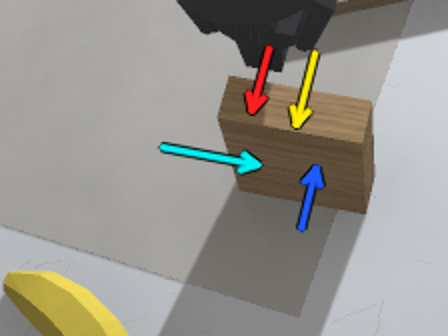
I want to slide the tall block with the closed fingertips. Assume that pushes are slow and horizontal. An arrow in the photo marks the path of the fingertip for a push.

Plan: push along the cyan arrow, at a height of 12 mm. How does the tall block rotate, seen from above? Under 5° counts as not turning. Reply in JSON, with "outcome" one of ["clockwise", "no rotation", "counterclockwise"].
{"outcome": "no rotation"}
